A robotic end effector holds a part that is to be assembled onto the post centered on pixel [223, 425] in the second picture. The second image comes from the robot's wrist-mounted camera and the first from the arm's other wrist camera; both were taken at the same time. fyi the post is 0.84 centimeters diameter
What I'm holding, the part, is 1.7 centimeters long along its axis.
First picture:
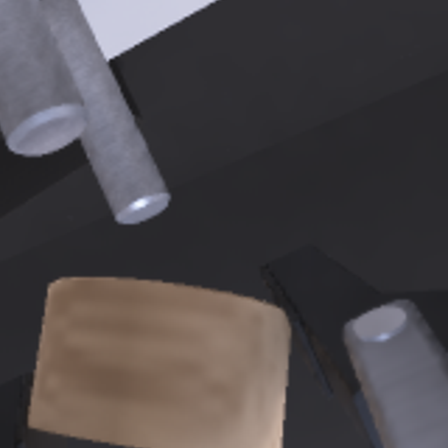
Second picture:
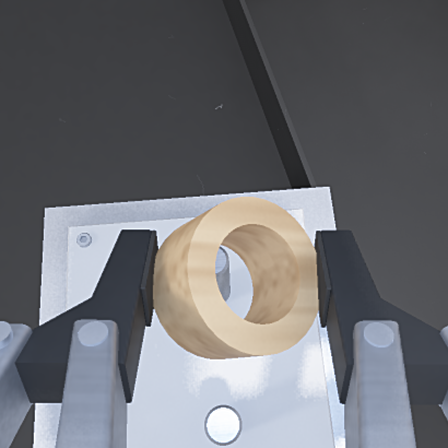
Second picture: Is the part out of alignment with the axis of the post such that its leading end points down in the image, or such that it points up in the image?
Up
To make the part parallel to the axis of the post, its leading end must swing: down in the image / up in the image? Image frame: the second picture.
Down
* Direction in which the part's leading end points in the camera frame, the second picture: [-0.51, 0.27, 0.82]
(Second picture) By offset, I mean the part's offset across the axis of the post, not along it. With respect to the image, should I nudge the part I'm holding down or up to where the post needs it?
down
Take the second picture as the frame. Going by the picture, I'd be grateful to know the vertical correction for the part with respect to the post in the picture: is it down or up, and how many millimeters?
Down, 27.3 mm
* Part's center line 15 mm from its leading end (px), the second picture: (253,274)
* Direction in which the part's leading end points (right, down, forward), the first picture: [0.14, -0.96, 0.22]
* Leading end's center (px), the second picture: (215,286)
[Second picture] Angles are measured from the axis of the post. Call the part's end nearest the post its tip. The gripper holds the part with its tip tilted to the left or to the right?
The tip is tilted to the left.
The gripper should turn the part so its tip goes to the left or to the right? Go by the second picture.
So the tip goes to the right.
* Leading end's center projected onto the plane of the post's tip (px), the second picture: (217,300)
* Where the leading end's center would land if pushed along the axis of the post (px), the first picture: (122,200)
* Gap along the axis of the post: 14.4 mm
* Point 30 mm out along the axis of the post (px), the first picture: (183,440)
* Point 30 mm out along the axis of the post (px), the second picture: (219,429)
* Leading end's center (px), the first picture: (168,301)
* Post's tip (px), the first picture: (51,136)
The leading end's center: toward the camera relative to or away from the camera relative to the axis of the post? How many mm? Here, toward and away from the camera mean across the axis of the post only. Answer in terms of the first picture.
Away, 27.0 mm
